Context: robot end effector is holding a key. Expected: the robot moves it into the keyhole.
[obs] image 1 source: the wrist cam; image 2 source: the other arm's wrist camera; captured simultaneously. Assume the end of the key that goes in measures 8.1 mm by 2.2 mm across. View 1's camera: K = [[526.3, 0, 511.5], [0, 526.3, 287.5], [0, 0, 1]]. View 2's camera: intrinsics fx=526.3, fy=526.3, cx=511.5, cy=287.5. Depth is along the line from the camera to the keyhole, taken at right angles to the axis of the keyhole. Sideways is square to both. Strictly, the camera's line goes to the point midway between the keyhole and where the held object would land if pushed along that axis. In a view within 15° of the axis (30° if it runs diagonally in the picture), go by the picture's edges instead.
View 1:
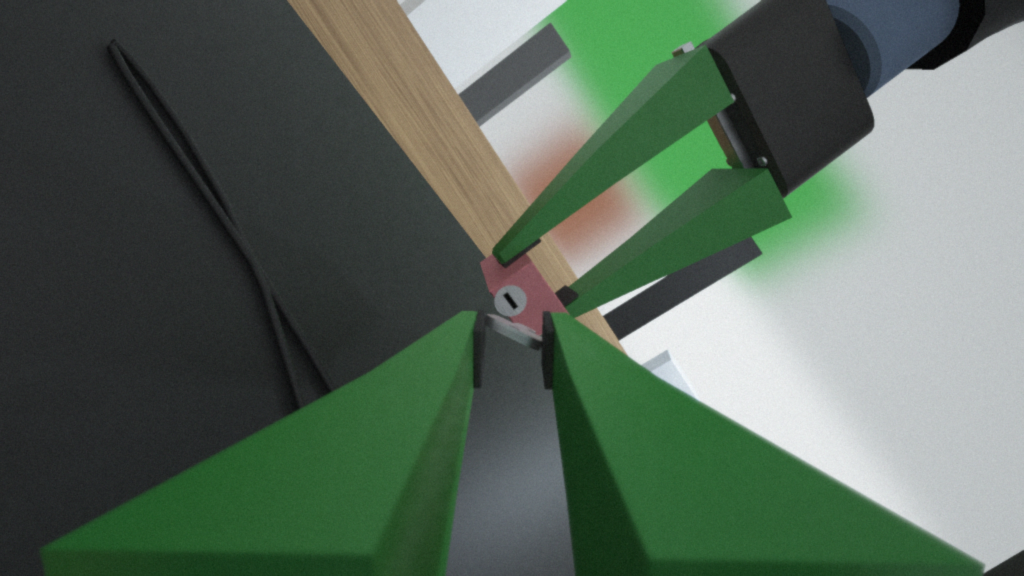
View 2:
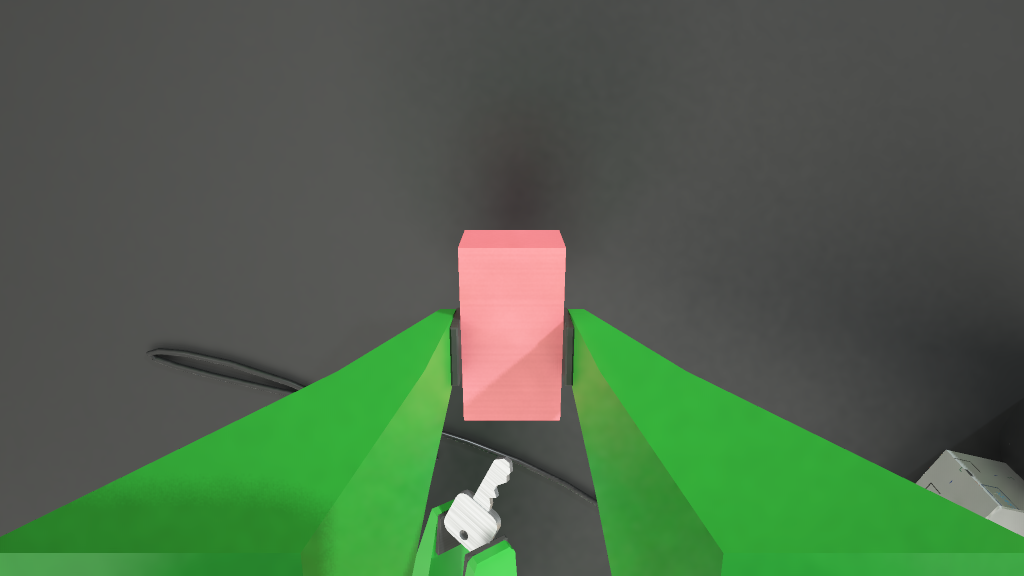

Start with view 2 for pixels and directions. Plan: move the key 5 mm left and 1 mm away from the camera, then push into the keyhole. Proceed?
No. Swing the key's back end 25° right and 3° toward the camera, pivoting on its tip. Twist it 30° clockwise, as seen from its back end. Then make that move, and slide it straight in.

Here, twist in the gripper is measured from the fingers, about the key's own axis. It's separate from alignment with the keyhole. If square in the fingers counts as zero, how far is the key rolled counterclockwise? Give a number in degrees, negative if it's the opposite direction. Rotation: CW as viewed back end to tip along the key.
-25
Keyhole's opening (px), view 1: (510, 300)
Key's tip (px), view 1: (527, 330)
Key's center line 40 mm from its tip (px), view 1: (511, 332)
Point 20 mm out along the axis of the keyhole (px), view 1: (516, 315)
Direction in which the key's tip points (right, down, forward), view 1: [0.15, 0.06, 0.99]
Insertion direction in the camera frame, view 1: [-0.13, -0.27, 0.95]
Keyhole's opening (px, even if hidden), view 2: (493, 392)
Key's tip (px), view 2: (507, 459)
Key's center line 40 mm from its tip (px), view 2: (464, 536)
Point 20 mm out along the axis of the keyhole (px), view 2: (494, 442)
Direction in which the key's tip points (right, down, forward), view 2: [0.42, -0.84, -0.33]
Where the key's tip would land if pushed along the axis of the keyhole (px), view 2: (507, 393)
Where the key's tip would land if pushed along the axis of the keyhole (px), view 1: (517, 308)
